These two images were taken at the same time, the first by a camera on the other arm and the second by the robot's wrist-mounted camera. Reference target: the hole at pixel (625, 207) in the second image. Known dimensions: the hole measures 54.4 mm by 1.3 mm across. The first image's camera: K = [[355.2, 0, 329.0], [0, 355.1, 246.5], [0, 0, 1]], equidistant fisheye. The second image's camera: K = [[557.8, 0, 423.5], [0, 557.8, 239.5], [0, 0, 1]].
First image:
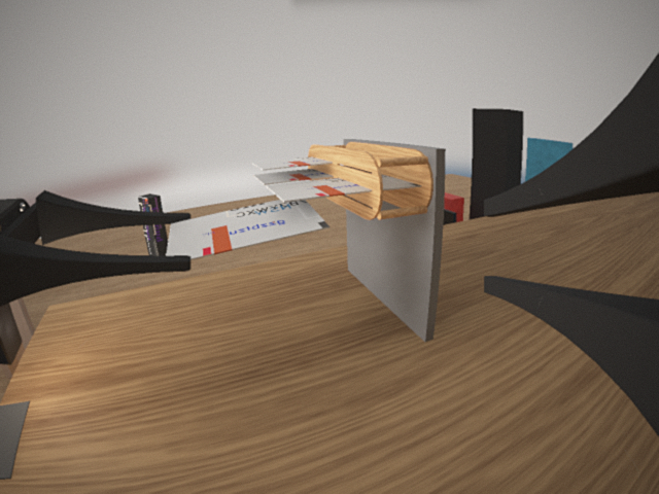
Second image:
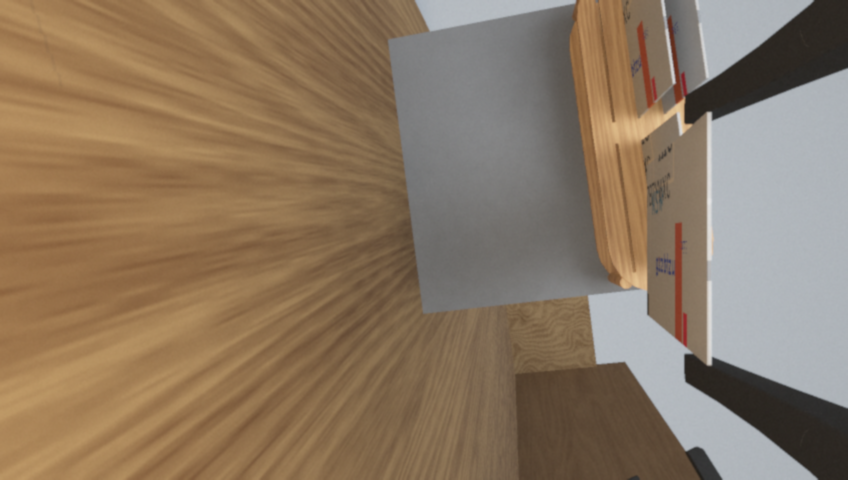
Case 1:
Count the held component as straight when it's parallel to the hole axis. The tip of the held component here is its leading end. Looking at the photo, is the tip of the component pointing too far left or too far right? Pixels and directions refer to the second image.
It's pointing too far right.
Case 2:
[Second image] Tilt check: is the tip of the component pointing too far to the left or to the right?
right
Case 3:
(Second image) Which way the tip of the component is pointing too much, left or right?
It points too much to the right.
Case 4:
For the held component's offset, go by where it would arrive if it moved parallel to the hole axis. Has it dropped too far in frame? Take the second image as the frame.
Yes
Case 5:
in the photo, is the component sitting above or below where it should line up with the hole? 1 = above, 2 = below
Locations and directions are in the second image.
2
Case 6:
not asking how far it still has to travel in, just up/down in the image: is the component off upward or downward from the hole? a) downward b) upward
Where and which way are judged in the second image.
a
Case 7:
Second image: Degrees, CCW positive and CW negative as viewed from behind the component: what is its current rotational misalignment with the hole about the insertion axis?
-7°
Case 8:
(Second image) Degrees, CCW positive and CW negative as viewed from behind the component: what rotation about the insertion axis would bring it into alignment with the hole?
7°
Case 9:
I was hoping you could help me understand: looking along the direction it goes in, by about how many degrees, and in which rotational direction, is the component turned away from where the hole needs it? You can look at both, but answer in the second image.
7° clockwise
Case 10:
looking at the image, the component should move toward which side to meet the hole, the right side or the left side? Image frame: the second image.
the left side
